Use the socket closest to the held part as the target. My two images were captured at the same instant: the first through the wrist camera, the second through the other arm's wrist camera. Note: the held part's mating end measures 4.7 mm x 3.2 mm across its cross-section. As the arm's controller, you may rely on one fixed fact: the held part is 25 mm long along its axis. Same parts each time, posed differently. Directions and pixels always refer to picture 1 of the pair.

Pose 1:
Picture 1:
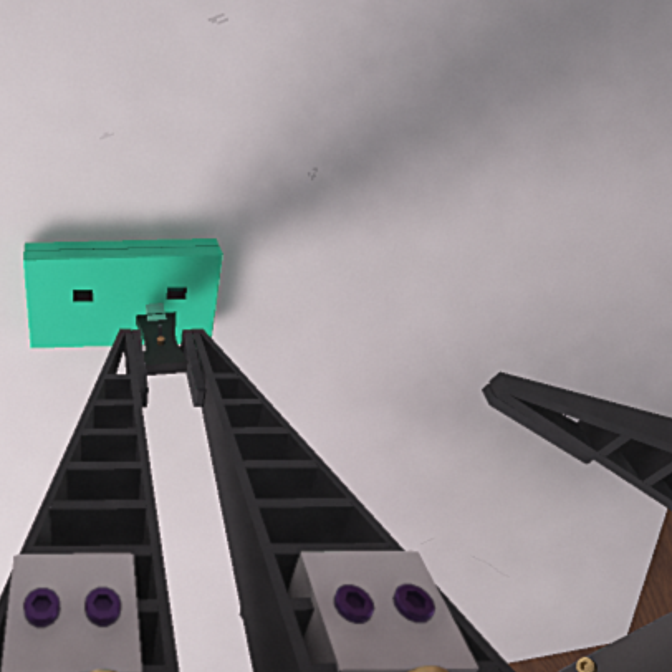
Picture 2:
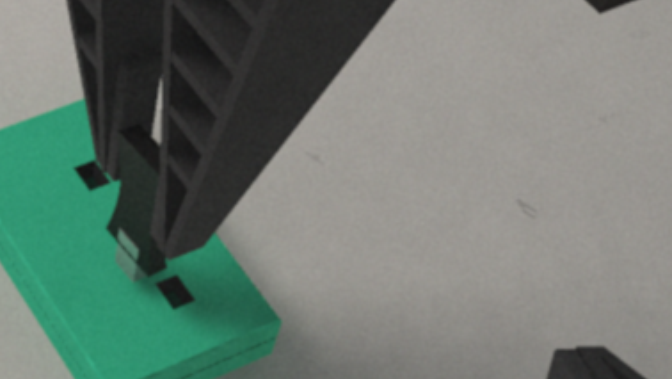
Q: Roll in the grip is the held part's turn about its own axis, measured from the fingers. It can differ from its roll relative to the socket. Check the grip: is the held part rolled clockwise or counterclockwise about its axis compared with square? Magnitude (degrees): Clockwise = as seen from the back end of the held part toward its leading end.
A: counterclockwise, 6 degrees
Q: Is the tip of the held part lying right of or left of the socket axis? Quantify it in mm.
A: left, 6.7 mm
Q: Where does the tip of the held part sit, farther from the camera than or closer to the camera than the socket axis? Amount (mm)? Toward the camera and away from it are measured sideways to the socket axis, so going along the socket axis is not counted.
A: farther, 2.2 mm
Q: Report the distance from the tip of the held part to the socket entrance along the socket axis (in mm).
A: 1.0 mm

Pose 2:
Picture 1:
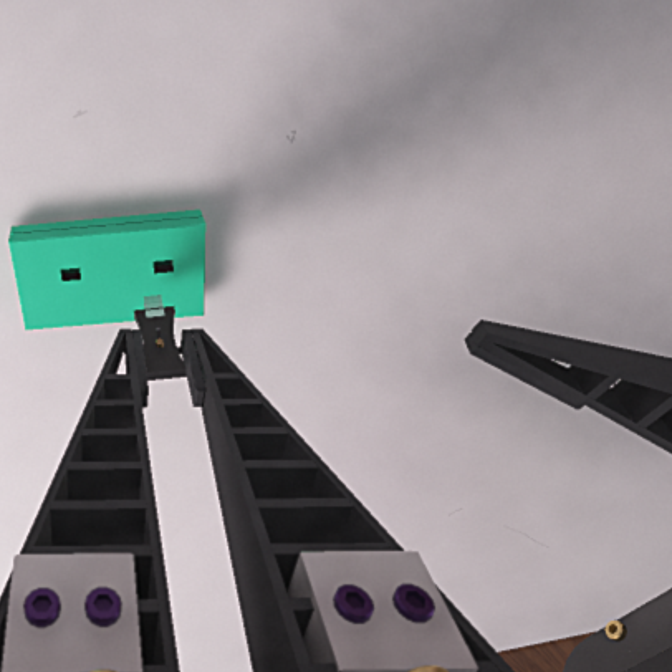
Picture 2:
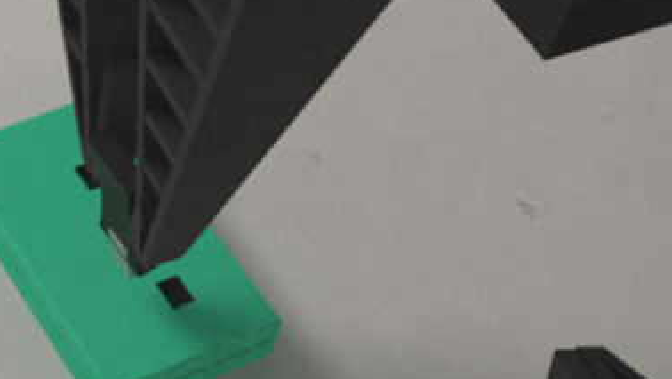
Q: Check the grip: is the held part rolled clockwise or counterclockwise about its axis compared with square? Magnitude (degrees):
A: counterclockwise, 7 degrees
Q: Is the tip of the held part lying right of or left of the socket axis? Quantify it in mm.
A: left, 4.5 mm
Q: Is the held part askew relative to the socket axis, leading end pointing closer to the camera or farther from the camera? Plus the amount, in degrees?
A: closer, 11 degrees
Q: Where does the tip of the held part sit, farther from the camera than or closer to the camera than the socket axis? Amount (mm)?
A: farther, 5.6 mm
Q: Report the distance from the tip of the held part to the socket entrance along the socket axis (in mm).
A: 6.2 mm

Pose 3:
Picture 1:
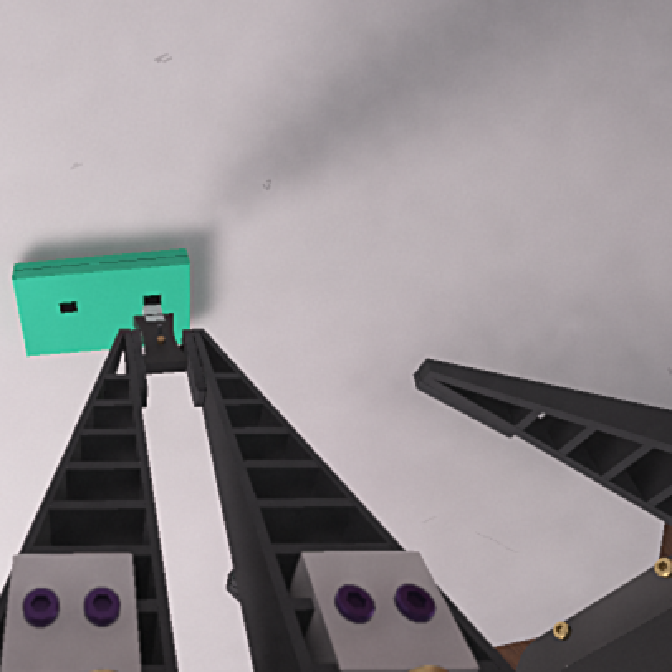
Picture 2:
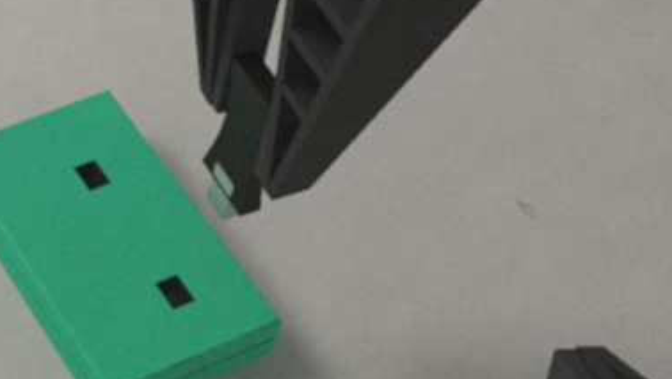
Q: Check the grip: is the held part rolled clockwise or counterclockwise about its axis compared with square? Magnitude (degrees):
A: counterclockwise, 3 degrees
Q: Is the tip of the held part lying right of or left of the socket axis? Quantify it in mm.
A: left, 0.8 mm
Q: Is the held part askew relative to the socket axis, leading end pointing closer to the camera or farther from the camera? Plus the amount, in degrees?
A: farther, 2 degrees
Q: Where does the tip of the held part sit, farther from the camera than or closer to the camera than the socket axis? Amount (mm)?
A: closer, 6.8 mm
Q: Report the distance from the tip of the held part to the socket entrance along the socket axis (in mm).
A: 14.8 mm

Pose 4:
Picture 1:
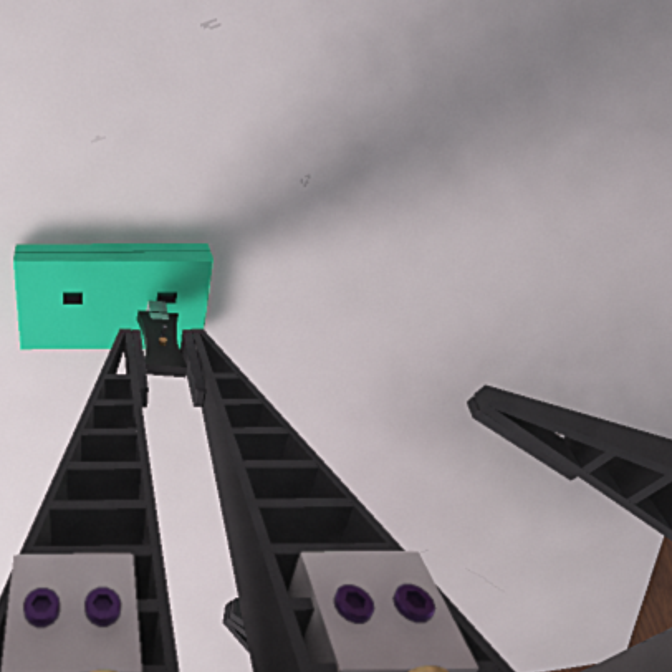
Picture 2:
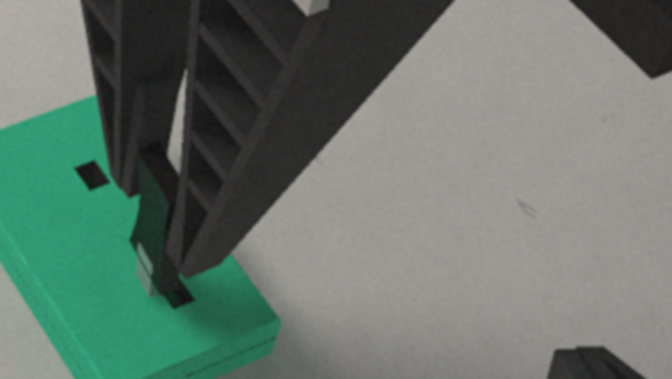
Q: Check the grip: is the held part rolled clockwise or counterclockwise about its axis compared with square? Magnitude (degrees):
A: clockwise, 6 degrees
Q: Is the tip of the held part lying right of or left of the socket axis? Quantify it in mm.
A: left, 3.2 mm
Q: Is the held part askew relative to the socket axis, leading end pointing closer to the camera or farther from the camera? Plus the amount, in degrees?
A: closer, 3 degrees
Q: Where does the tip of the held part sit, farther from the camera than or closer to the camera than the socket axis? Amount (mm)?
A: farther, 1.6 mm
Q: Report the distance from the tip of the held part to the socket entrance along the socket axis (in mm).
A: 0.3 mm
